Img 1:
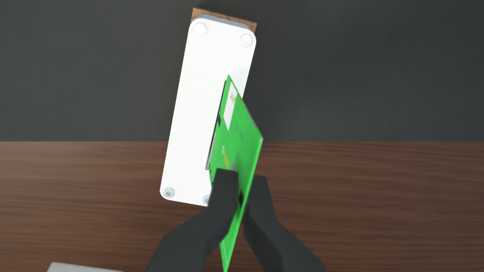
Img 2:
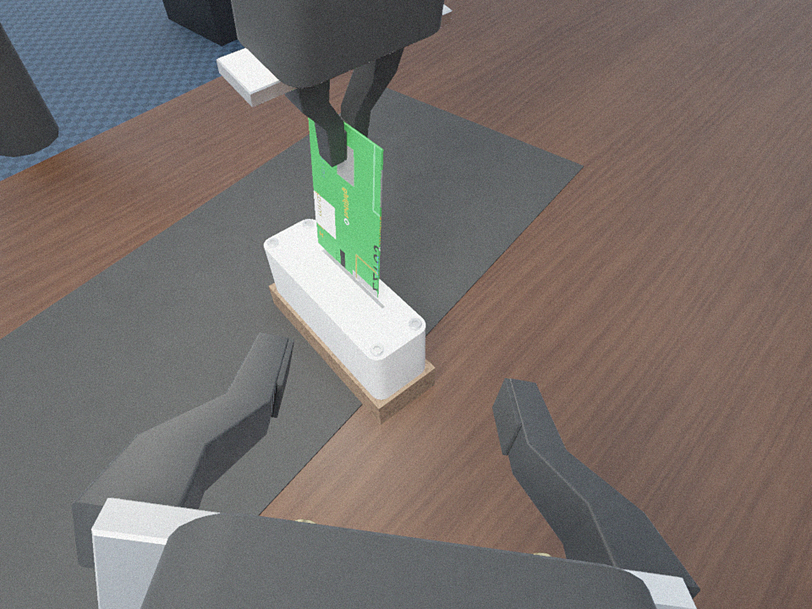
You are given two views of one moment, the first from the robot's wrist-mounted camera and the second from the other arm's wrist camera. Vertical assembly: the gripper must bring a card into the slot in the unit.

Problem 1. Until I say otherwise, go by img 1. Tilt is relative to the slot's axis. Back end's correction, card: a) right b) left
b
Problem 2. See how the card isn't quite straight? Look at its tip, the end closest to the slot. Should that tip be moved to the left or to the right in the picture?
Right
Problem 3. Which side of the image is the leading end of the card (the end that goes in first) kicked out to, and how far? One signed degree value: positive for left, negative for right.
6°
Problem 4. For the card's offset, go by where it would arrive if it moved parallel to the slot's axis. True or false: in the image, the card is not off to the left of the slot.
True
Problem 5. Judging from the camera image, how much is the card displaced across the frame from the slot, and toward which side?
1 mm toward the right
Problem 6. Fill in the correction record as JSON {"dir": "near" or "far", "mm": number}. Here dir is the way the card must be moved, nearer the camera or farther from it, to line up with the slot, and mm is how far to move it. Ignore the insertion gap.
{"dir": "far", "mm": 4}
